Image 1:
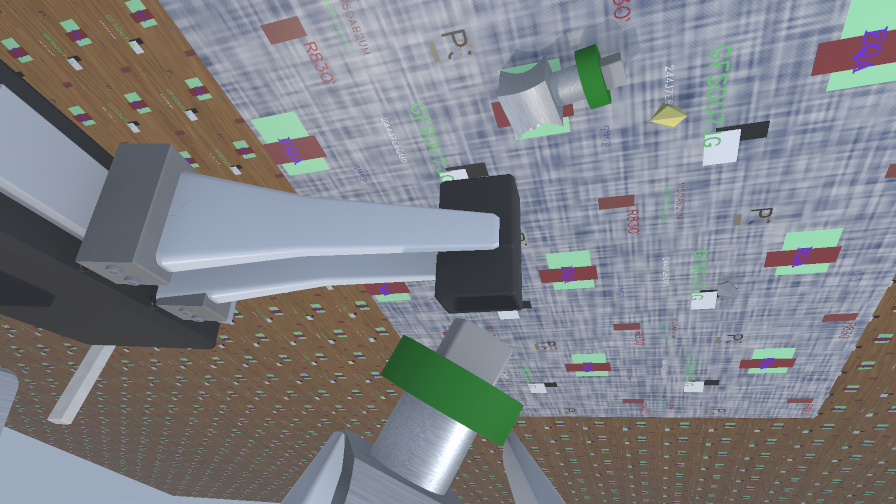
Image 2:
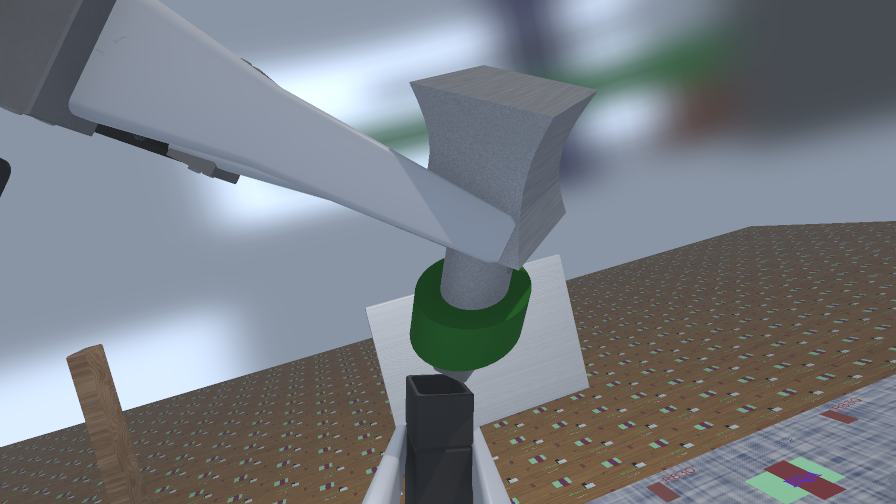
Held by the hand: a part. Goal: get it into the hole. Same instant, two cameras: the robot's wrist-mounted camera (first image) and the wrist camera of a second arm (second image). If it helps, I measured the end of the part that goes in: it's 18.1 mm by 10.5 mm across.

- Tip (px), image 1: [484, 333]

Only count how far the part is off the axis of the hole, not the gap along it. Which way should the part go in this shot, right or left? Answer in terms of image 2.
It should go left.

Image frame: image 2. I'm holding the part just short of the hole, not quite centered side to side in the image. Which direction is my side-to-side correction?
Leftward.
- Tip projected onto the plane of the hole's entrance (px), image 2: [461, 382]
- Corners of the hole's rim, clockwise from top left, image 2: [411, 376], [452, 374], [468, 392], [420, 394]

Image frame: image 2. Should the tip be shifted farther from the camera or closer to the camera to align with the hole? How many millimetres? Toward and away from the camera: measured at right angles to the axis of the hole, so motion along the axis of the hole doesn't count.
1.5 mm closer
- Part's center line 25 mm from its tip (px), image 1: [442, 409]

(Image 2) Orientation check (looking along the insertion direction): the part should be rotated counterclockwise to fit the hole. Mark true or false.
True

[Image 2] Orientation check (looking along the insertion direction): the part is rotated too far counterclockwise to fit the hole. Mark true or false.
False
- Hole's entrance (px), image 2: [437, 383]
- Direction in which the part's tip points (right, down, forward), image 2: [-0.13, 0.87, 0.48]
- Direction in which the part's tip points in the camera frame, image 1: [0.50, -0.84, 0.21]
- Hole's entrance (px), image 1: [479, 304]

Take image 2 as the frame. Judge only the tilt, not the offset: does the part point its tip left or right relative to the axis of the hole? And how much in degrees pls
7° left

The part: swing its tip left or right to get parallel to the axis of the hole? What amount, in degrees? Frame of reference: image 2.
7° right
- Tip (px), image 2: [461, 359]

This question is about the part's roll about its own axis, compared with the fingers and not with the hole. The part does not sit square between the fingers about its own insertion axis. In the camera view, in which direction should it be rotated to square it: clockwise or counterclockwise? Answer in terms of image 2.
Counterclockwise

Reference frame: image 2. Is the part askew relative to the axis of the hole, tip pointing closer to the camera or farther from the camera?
Farther
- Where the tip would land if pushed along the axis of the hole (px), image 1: [484, 311]
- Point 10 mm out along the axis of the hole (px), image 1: [479, 337]
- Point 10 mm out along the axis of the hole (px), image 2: [438, 348]
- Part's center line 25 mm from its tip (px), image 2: [475, 286]

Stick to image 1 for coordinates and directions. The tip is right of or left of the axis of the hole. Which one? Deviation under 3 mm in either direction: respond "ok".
ok

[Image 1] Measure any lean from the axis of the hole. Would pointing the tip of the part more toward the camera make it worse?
Yes

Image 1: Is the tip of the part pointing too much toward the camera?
Yes
